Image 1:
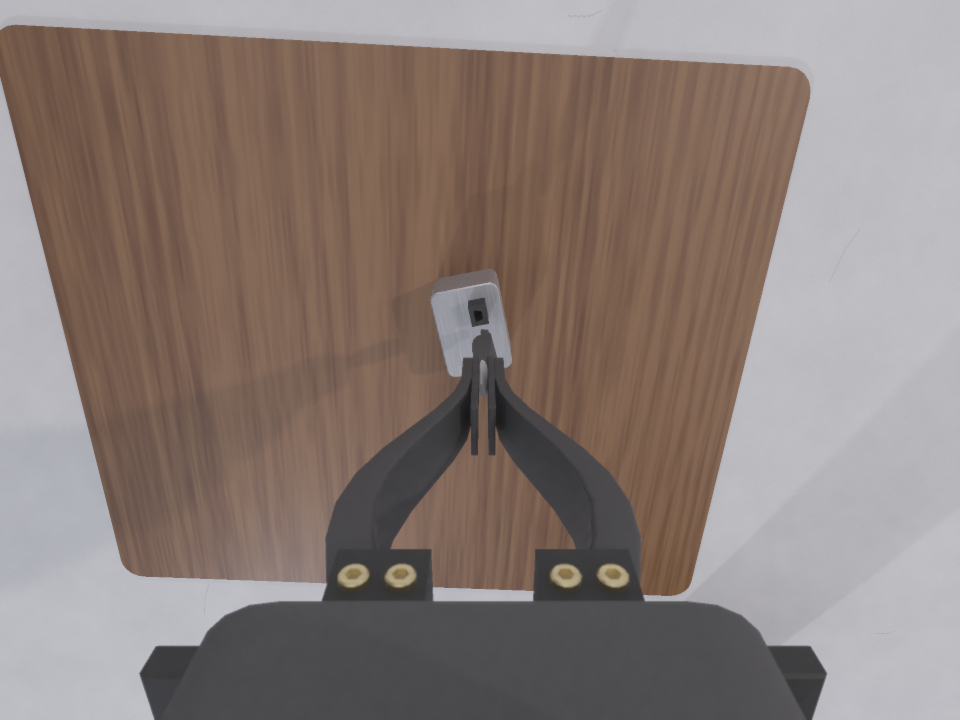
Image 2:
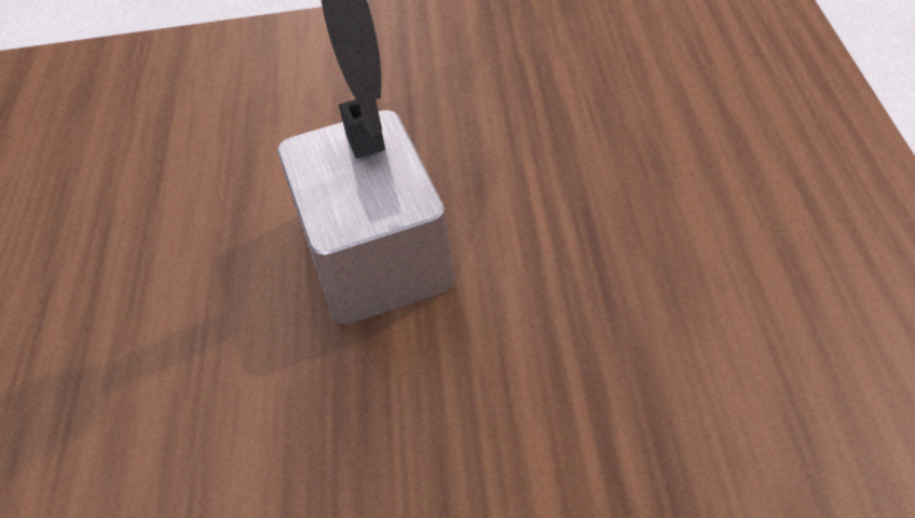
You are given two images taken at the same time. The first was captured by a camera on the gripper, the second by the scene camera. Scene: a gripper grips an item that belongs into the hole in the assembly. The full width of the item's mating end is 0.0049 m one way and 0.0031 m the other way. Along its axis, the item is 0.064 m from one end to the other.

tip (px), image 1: (485, 333)
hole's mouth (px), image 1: (478, 315)
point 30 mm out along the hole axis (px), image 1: (477, 341)
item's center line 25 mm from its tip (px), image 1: (484, 352)
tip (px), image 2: (374, 128)
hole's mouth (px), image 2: (358, 110)
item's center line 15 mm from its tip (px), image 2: (360, 70)
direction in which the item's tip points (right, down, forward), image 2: [0.12, 0.71, 0.70]
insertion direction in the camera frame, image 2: [0.09, 0.66, 0.74]
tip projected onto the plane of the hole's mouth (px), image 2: (374, 129)
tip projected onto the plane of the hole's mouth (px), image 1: (485, 333)
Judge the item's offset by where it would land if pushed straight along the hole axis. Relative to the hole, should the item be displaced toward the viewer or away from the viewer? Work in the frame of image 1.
Toward the viewer
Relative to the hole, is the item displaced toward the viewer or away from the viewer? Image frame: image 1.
Away from the viewer
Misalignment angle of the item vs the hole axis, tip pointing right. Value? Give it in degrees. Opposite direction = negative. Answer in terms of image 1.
1
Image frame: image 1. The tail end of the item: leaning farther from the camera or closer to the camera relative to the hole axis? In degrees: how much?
4 degrees closer
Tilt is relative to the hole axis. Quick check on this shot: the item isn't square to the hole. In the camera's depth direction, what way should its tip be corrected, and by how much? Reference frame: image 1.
Toward the camera, 4°
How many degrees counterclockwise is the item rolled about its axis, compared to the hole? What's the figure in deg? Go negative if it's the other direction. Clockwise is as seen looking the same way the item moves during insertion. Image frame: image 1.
3
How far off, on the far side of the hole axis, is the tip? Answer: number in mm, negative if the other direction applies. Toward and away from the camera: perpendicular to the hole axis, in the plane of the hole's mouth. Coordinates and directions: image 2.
-8
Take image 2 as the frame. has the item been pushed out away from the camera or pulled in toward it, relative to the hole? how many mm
pulled in toward the camera, 8 mm
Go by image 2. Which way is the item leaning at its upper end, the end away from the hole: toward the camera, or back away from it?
Back away from it
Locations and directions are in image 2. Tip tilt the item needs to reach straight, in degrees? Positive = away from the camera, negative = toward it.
+4°
